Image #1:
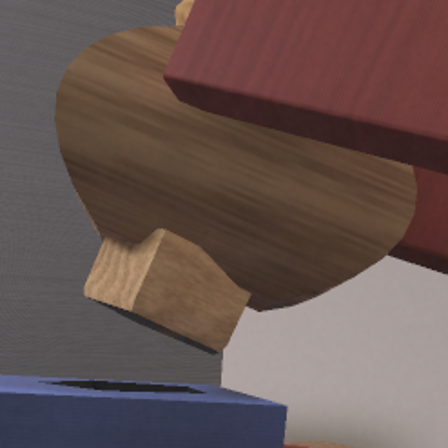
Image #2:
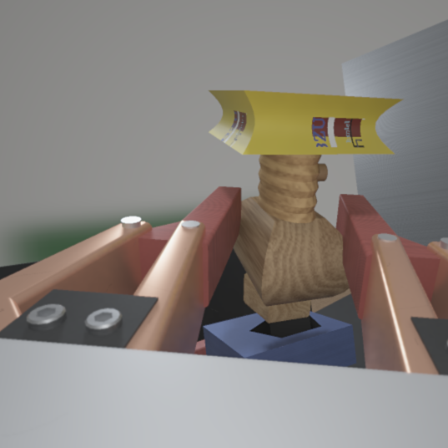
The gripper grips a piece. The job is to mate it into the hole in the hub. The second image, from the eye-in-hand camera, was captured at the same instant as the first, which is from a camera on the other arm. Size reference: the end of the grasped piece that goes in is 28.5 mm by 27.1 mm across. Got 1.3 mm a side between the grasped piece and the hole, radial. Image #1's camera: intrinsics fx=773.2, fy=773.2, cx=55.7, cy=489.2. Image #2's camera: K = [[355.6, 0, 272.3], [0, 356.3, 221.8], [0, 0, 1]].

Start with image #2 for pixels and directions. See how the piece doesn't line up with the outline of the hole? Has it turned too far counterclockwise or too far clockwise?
clockwise
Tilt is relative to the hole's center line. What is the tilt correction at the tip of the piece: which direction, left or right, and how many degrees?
Right, 9°
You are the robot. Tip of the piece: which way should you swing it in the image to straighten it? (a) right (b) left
a
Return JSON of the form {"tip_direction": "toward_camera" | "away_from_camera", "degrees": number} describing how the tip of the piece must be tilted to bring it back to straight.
{"tip_direction": "toward_camera", "degrees": 19}
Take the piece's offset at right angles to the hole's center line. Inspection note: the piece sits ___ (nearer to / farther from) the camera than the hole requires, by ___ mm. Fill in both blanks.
Nearer to, 6 mm
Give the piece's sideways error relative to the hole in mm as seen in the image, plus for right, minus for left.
-2 mm
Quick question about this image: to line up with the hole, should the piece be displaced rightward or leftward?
It should be displaced rightward.
